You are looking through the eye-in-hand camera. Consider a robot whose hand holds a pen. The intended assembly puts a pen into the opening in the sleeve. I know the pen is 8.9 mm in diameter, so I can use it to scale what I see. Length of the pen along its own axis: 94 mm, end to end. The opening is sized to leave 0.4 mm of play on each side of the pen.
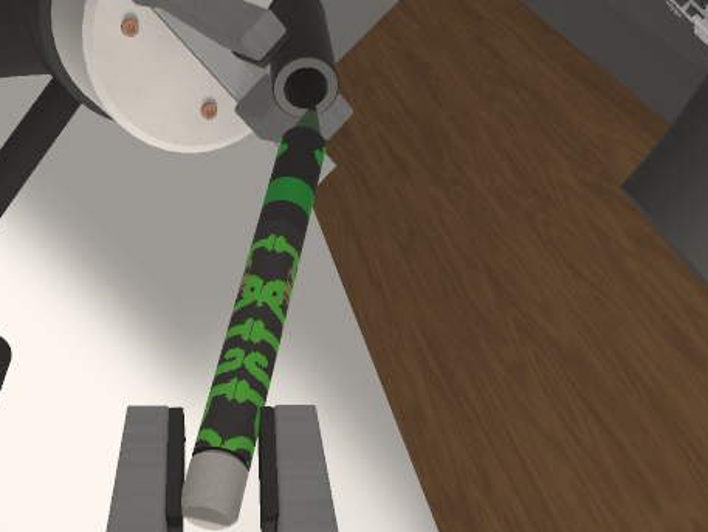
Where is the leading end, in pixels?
(313, 105)
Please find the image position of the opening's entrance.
(305, 88)
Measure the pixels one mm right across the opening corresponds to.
4.6
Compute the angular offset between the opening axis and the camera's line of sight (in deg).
27
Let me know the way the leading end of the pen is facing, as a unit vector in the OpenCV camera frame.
[0.22, -0.79, 0.57]
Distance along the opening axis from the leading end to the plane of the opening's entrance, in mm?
17.2 mm
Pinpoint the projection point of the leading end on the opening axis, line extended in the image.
(311, 127)
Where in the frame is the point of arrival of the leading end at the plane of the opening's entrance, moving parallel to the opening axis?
(307, 67)
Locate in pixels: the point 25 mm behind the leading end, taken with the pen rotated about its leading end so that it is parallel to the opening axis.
(324, 172)
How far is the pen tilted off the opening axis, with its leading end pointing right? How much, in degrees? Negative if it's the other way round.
15
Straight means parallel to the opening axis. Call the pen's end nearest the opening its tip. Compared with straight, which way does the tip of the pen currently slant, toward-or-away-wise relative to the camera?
Toward the camera
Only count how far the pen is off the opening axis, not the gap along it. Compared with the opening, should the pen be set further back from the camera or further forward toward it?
Further back
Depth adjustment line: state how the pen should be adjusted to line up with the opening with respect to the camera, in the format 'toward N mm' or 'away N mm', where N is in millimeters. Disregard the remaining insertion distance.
away 4.8 mm
